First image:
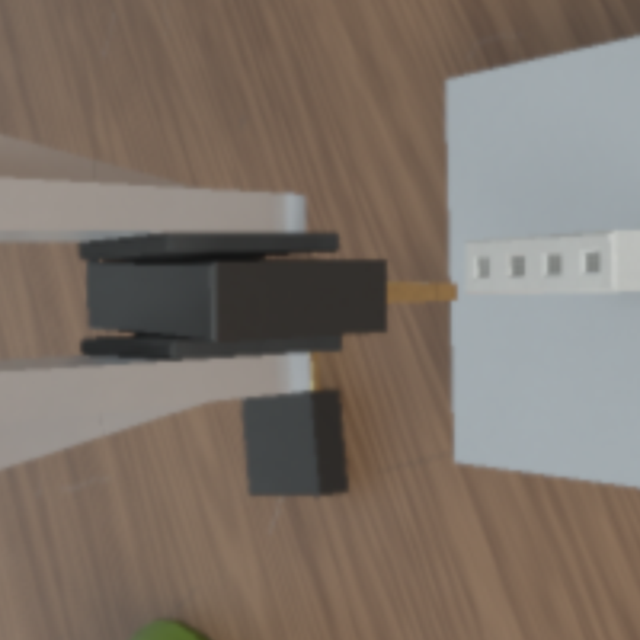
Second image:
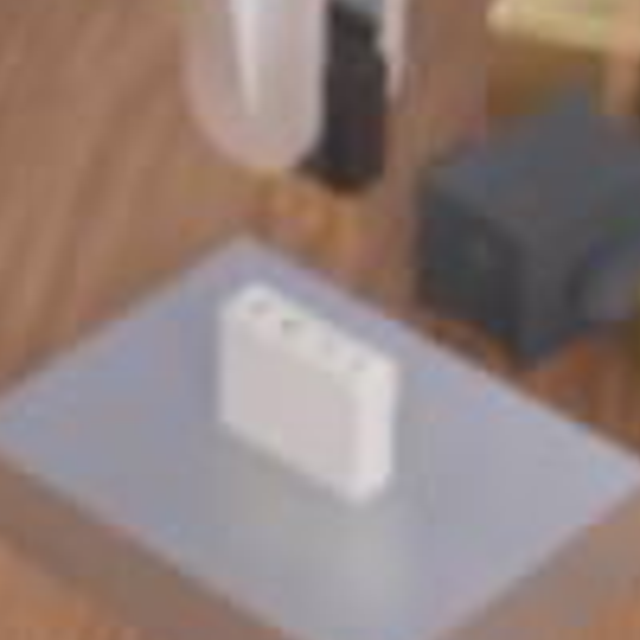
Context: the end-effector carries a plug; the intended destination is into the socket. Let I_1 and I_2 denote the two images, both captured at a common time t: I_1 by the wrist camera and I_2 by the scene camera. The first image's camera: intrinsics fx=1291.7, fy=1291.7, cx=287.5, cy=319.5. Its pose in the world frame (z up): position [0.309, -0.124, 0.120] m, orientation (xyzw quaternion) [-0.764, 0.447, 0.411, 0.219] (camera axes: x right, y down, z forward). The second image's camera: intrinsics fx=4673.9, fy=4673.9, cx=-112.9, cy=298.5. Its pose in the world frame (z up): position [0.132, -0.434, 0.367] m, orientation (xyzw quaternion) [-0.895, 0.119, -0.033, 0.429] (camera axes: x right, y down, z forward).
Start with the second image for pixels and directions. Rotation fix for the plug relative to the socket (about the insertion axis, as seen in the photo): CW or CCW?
CCW
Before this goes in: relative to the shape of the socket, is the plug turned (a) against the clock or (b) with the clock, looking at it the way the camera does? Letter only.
b
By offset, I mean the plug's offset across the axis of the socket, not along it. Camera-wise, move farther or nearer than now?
Farther
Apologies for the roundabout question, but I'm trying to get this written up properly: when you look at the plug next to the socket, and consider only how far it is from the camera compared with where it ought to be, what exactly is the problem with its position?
It's too close to the camera
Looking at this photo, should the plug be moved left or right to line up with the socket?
It should be moved right.
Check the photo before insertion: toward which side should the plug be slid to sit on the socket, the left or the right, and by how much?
The right, 1.5 mm
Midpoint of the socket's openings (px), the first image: [533, 264]
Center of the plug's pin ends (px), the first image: [397, 289]
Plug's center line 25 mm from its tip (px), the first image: [165, 297]
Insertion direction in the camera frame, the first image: [0.82, -0.03, 0.57]
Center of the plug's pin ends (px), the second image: [295, 217]
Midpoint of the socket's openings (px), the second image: [306, 332]
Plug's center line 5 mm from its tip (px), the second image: [295, 182]
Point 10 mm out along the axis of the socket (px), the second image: [307, 264]
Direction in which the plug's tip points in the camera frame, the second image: [0.04, 0.77, 0.64]
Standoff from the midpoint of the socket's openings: 17.9 mm
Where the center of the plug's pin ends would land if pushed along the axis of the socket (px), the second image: [293, 340]
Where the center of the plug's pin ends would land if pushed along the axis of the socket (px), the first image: [533, 285]
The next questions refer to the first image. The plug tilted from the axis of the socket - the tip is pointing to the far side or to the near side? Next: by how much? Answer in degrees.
Far side, 0.6°
